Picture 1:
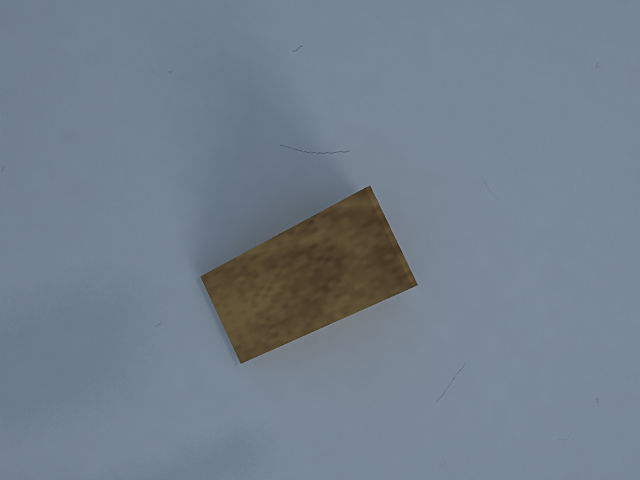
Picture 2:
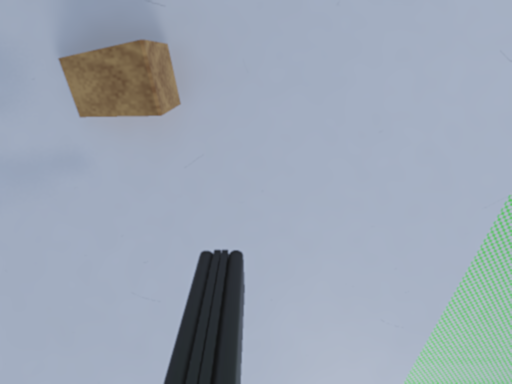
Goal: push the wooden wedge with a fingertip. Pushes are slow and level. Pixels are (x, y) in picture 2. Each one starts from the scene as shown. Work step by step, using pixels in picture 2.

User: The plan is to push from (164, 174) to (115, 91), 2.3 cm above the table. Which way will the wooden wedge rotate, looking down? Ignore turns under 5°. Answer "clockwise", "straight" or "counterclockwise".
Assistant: Center of mass: (128, 81)
Looking along the push, its line passes 0.7 cm left of the center of mass.
Pushing on the left turns it clockwise.
Answer: clockwise

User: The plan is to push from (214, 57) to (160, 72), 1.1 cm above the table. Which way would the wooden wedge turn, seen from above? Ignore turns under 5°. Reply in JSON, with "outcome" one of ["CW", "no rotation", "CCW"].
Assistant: Center of mass: (128, 81)
The line of the push goes through the center of mass.
That leaves almost no lever to turn it.
Answer: {"outcome": "no rotation"}
